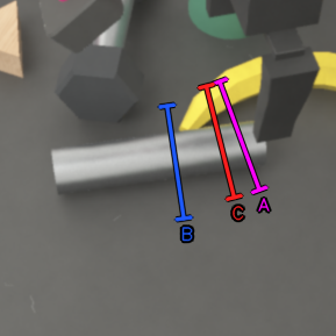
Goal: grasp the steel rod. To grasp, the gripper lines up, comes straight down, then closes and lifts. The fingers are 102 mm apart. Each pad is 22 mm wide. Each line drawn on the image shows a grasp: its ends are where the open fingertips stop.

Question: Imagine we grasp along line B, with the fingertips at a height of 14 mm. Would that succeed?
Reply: Yes.
